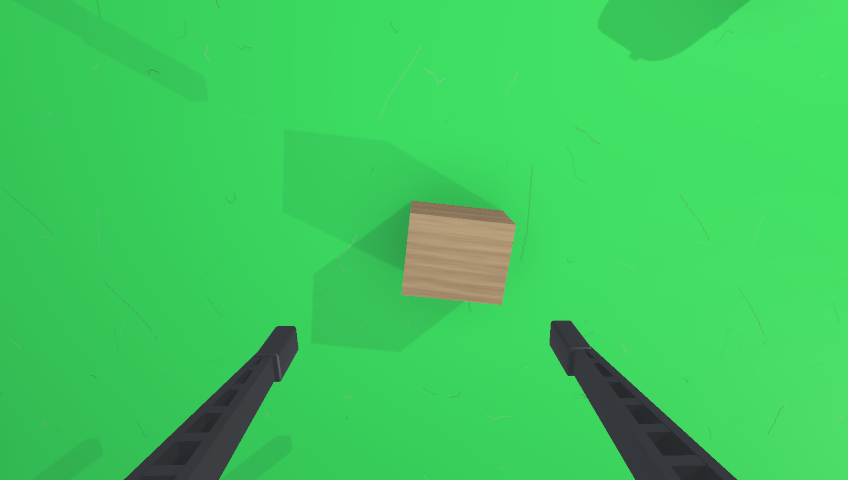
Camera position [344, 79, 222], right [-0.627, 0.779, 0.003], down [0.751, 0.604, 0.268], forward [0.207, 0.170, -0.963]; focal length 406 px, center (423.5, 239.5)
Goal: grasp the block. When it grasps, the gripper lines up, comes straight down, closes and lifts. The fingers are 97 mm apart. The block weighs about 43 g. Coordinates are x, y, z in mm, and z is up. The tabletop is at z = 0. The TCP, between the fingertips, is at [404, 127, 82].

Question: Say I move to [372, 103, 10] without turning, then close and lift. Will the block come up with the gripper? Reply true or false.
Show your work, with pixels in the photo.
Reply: Open fingertips: [334, 201] and [518, 197]
Their height above the table: 10 mm
Way in: clear.
The fingers overlap it by 24 mm from their tips.
They only catch its edge, so the first finger pushes it aside.
Answer: false

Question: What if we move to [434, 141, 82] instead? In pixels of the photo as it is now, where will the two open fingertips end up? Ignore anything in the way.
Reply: [285, 408] and [524, 403]

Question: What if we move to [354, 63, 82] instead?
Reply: [222, 124] and [513, 117]

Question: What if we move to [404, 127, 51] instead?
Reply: [317, 304] and [529, 299]

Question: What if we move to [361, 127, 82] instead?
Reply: [364, 254] and [632, 249]

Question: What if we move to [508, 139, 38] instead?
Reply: [231, 443] and [409, 439]

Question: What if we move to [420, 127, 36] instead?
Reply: [306, 315] and [499, 311]

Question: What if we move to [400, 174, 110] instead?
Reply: [394, 450] and [685, 445]

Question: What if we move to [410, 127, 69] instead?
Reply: [299, 332] and [530, 327]
